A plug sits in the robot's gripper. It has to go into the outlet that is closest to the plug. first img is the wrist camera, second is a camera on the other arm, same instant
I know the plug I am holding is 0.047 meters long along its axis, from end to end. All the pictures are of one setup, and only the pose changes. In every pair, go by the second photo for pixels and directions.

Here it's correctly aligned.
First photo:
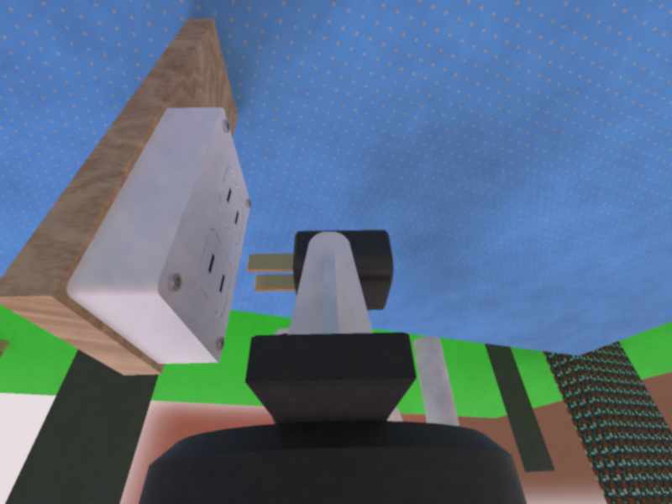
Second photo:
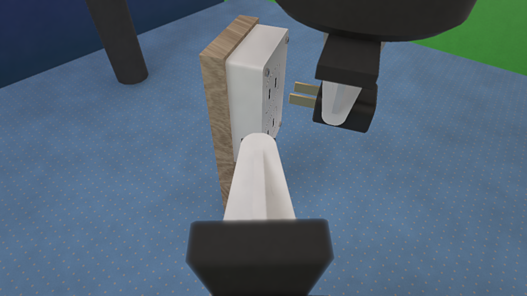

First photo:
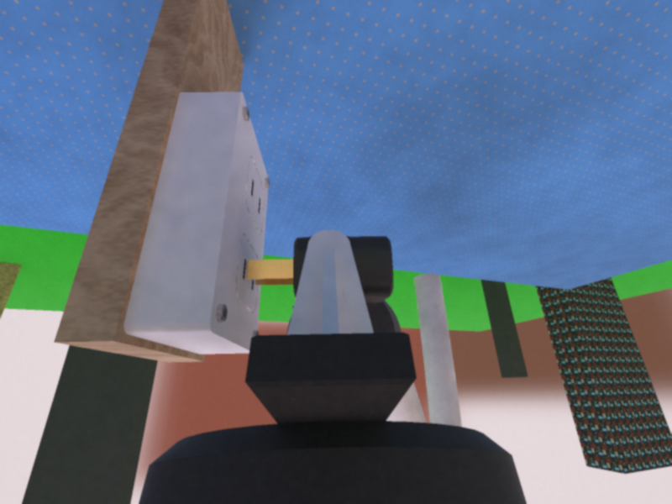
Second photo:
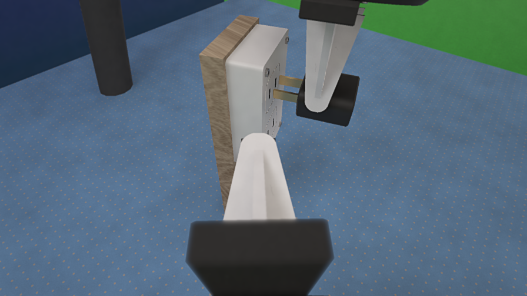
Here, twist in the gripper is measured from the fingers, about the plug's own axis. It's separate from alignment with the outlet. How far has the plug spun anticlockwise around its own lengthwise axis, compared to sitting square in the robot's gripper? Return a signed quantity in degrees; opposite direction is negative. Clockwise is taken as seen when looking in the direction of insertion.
23
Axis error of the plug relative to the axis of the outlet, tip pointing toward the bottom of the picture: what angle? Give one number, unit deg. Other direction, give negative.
0
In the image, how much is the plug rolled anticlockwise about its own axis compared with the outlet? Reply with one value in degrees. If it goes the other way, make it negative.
9
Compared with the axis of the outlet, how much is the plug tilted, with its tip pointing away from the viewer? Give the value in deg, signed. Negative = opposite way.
0
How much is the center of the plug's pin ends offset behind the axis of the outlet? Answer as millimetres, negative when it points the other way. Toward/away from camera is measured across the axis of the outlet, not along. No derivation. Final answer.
2.0
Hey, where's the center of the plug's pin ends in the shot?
[276, 86]
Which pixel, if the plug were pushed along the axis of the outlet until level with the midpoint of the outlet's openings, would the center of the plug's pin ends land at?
[273, 85]

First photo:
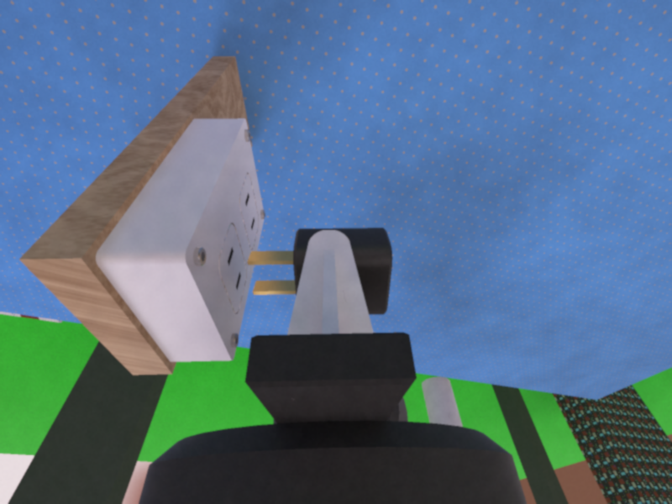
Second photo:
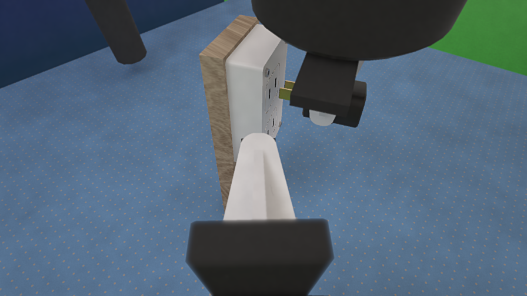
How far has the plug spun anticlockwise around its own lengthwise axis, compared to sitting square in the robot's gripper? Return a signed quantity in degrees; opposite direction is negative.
-21
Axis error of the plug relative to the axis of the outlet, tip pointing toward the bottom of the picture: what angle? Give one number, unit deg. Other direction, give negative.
0
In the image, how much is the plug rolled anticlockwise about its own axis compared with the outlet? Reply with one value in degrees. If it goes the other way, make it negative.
-12
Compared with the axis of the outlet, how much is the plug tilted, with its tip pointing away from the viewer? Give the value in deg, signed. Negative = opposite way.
0
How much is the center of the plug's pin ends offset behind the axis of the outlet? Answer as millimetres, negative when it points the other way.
-1.4
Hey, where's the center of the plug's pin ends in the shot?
[282, 88]
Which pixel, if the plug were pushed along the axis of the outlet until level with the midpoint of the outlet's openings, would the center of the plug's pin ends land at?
[272, 87]
